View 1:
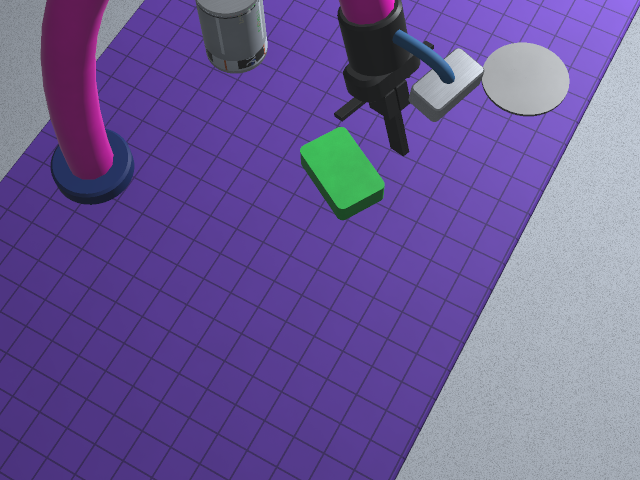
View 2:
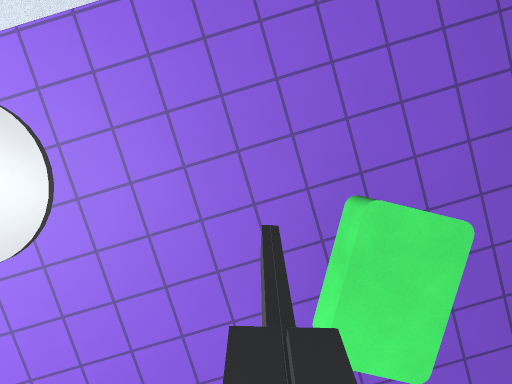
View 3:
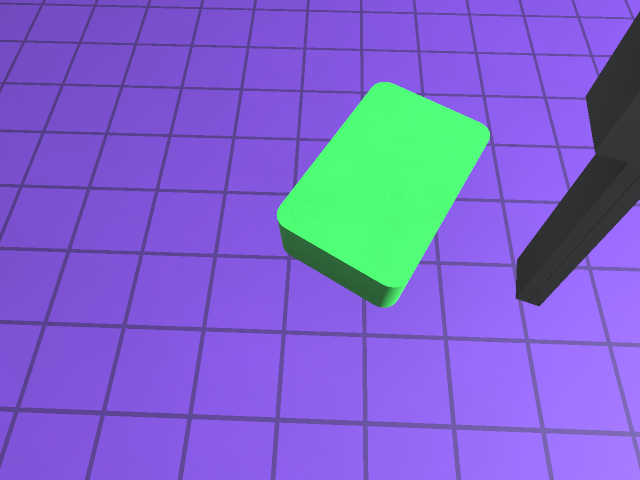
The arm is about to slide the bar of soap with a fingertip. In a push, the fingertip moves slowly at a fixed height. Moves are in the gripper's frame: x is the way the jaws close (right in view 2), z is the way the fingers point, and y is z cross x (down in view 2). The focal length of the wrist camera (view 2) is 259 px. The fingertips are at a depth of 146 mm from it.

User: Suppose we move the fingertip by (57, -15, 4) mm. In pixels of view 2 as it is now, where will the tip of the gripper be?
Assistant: (372, 216)

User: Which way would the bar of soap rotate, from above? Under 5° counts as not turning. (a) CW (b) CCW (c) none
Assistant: a
